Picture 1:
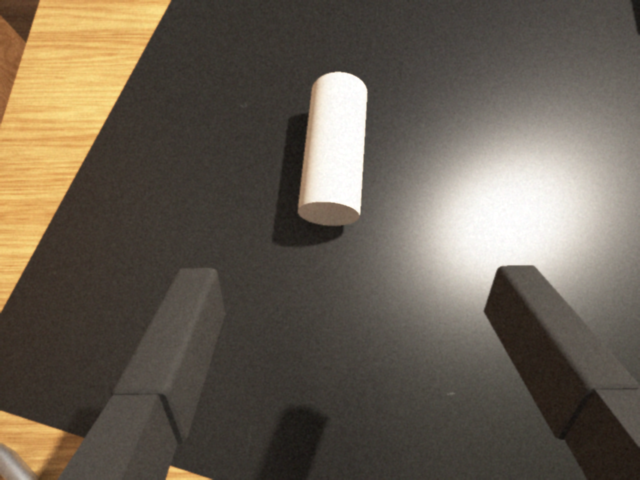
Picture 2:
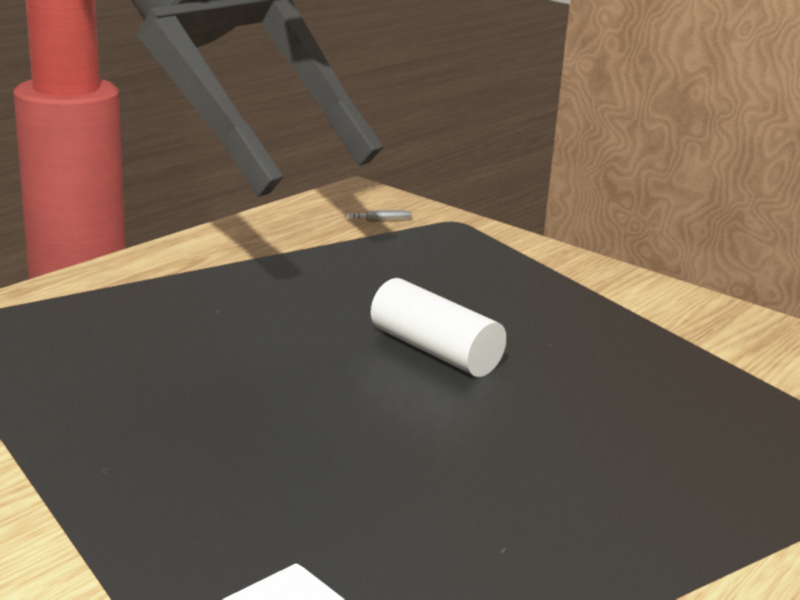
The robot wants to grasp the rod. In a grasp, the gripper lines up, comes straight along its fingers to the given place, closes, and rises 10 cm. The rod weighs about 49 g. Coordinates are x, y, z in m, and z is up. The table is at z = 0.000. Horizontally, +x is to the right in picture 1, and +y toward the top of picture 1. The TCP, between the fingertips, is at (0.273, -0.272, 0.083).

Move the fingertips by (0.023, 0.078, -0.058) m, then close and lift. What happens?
A finger hits the rod on the way in.

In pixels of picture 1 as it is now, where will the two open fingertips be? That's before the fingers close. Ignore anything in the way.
(313, 155) and (460, 153)

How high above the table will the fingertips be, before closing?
0.026 m
